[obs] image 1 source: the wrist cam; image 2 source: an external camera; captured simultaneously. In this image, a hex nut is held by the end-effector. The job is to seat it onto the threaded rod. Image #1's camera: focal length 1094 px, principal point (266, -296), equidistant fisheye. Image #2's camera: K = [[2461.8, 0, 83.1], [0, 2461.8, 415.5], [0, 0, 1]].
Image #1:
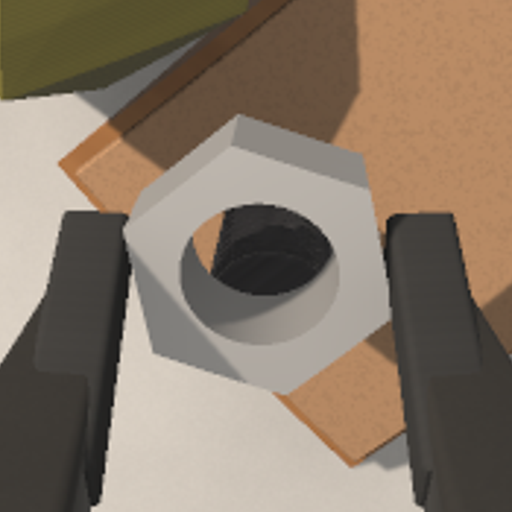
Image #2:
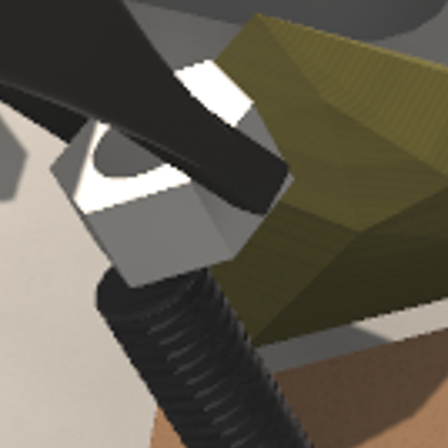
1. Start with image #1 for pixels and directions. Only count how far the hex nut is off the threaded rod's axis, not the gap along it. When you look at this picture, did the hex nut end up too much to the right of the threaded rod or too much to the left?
left
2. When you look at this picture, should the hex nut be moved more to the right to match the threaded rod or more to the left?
right
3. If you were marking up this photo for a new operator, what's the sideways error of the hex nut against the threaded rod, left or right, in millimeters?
Left, 2 mm
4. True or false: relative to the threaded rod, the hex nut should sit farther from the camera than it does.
True
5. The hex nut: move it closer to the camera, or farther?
Farther
